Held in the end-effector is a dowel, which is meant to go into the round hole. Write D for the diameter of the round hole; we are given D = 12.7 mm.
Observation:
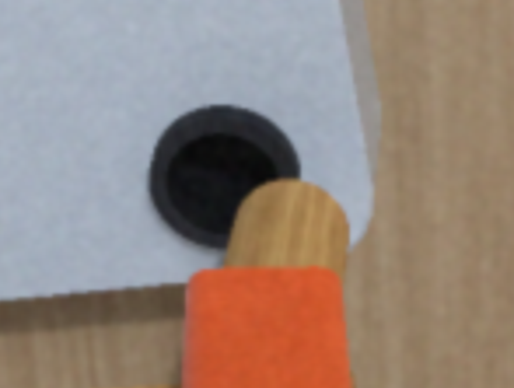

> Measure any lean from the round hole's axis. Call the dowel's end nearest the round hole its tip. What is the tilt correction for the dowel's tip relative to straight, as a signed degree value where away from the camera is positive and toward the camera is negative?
-6°
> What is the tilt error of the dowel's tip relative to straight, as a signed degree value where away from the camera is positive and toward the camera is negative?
+6°
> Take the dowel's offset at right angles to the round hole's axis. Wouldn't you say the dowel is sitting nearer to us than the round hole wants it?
Yes
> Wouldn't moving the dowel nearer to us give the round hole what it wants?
No
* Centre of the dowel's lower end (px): (291, 233)
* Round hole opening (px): (223, 184)
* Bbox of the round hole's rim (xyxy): [165, 133, 280, 234]
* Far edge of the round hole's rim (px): (214, 233)
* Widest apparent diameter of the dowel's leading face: 116 px
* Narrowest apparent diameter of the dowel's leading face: 105 px
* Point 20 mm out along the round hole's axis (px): (200, 282)
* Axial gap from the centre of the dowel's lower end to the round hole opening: 10.8 mm
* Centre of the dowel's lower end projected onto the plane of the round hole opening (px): (300, 182)
